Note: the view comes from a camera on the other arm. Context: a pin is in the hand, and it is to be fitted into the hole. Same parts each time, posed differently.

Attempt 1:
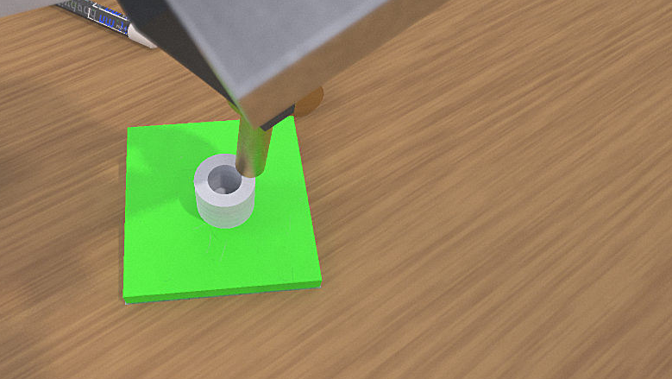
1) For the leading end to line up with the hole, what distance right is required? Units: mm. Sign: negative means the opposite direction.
-8.1

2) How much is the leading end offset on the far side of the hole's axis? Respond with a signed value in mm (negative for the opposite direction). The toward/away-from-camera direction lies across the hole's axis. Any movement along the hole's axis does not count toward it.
+5.3

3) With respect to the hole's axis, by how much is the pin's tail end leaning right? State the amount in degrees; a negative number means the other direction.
+3

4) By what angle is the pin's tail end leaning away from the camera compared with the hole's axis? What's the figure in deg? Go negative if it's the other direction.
-3
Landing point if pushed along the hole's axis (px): [250, 165]
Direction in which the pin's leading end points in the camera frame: [-0.06, 0.50, 0.86]
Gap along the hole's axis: 0.5 mm

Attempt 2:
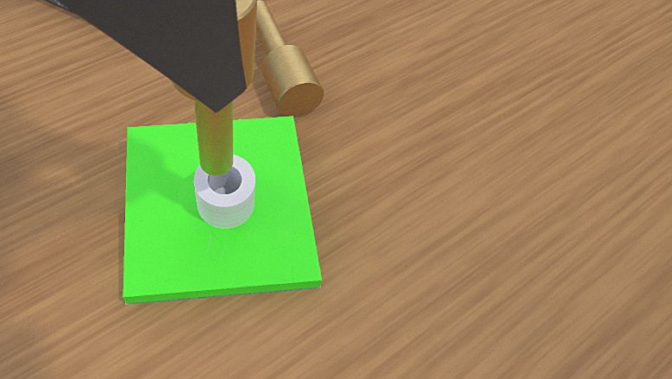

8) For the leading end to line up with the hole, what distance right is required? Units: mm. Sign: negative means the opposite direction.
+2.2

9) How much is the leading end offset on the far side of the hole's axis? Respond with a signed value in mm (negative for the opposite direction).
-3.1

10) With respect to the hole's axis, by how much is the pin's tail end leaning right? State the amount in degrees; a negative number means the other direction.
0

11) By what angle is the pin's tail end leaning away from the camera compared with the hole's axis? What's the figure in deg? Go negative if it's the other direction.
0
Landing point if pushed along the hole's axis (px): [218, 188]
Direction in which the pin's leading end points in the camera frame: [-0.01, 0.54, 0.84]
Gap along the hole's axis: 15.6 mm

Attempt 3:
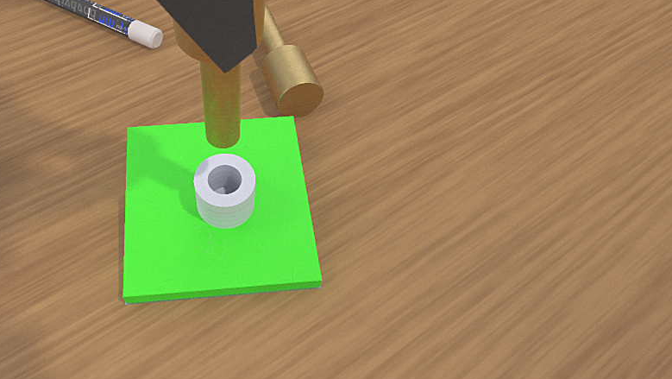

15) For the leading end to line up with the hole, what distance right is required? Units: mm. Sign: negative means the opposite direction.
0.0

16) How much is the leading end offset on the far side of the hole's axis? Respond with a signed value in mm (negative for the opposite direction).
0.0

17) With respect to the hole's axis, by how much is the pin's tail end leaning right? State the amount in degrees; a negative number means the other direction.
0

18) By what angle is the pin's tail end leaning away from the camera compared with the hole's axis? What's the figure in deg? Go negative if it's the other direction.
0
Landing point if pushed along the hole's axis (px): [224, 179]
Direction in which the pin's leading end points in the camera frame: [-0.01, 0.54, 0.84]
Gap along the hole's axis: 24.8 mm

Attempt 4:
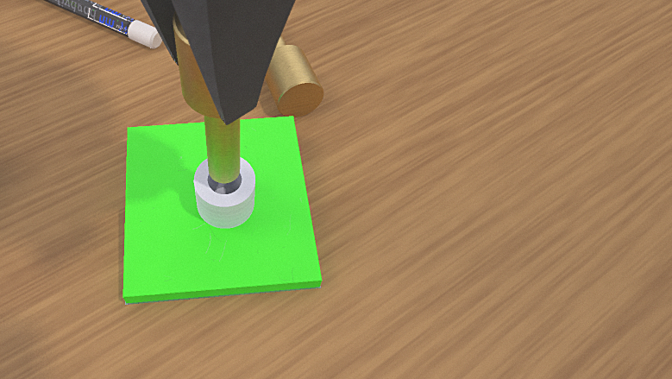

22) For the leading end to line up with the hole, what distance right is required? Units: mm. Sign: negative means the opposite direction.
0.0

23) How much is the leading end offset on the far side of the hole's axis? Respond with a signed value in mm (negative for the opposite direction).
-0.1

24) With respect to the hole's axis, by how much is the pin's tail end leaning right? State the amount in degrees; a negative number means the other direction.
0

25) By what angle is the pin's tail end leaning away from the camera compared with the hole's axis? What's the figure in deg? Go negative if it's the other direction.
0
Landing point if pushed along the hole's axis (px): [224, 179]
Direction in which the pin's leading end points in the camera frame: [-0.01, 0.54, 0.84]
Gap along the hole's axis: 6.1 mm

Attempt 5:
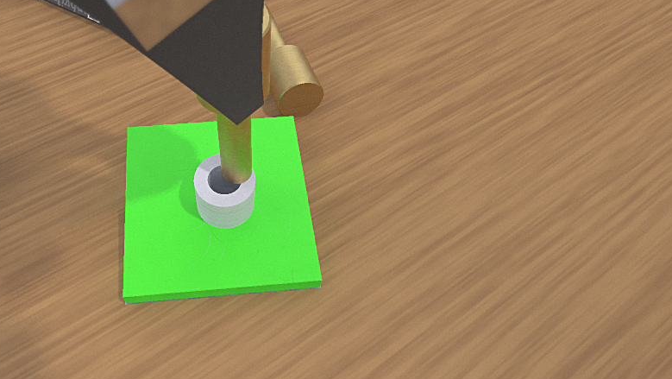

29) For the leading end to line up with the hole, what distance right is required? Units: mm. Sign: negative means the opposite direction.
-3.9

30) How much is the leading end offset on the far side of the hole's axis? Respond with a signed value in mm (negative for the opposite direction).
+2.6

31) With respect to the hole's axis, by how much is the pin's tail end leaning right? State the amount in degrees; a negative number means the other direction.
-2

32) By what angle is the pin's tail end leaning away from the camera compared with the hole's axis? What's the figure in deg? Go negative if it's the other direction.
+3
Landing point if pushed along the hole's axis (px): [236, 172]
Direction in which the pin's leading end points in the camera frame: [0.02, 0.58, 0.82]
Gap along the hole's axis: 0.7 mm

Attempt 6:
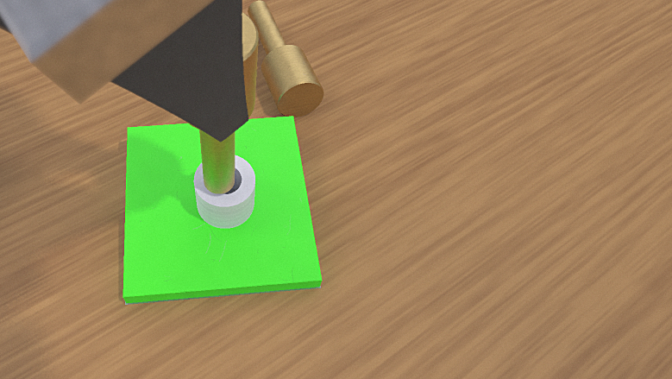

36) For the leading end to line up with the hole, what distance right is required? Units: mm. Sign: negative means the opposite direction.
+1.7

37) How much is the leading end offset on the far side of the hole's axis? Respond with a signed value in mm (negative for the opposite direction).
-1.8

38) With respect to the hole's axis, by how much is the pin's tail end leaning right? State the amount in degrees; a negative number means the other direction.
0

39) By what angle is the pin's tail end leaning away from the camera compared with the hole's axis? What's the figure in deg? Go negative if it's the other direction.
0
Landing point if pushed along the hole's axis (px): [219, 184]
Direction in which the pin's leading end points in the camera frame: [-0.01, 0.54, 0.84]
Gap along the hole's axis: 2.6 mm

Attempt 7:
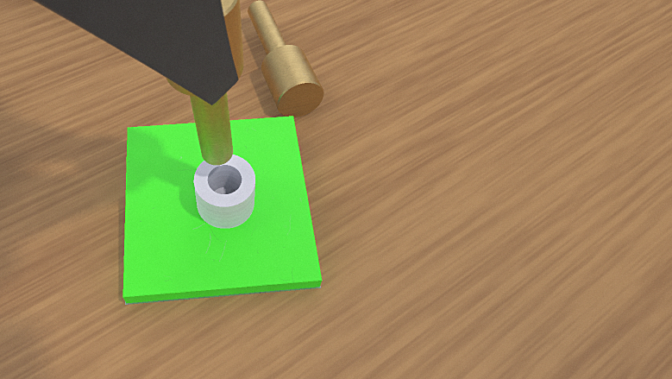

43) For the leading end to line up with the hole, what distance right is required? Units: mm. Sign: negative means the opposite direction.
+1.9

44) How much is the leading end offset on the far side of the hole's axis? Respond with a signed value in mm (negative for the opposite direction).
+3.5

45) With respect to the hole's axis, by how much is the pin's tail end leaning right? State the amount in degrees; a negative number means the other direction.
-3

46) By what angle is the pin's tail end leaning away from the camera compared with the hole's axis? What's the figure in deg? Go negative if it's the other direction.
-1
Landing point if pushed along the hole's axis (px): [218, 170]
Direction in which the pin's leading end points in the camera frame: [0.05, 0.53, 0.85]
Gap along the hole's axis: 10.8 mm

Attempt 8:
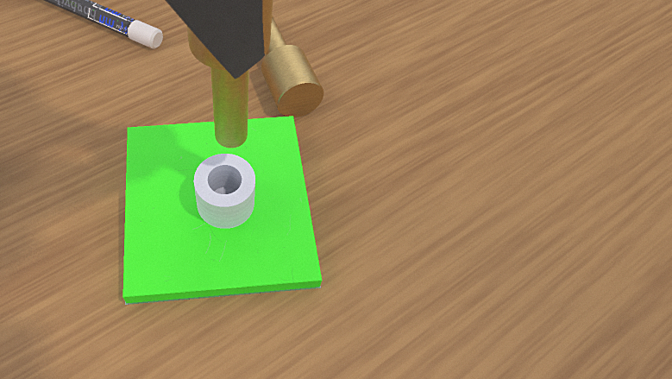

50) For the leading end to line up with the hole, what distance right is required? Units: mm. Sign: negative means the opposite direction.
-2.4

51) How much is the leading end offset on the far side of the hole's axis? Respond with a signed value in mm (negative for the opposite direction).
+6.1

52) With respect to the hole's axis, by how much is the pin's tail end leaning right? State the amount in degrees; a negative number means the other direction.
0

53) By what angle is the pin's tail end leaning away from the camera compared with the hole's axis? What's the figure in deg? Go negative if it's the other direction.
0
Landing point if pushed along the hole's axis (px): [231, 162]
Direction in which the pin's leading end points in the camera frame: [0.00, 0.54, 0.84]
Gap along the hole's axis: 15.9 mm
